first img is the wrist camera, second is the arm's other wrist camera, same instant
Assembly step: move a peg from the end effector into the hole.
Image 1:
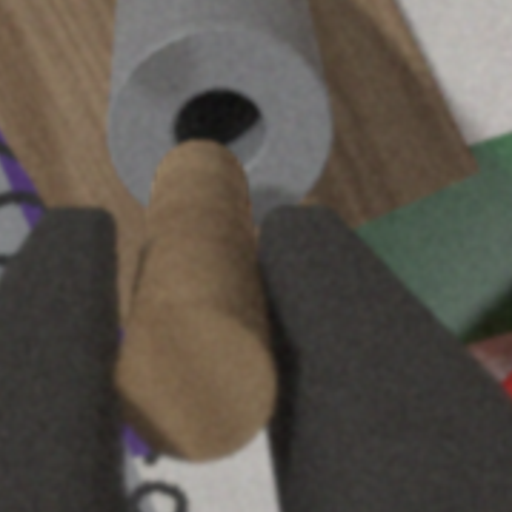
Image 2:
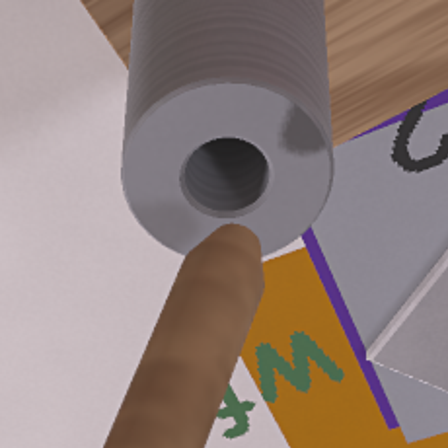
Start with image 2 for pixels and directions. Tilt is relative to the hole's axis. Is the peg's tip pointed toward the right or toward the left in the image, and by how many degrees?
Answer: Toward the right, 15.3°
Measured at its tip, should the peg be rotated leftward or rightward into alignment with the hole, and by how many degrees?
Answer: Leftward, 15.3°
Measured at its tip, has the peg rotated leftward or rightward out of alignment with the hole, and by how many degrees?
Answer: Rightward, 15.3°
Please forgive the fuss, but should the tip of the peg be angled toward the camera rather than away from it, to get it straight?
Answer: No
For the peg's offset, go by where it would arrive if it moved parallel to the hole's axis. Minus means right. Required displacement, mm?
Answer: 1 mm
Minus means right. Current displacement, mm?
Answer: -1 mm
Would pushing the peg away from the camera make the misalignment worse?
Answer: Yes
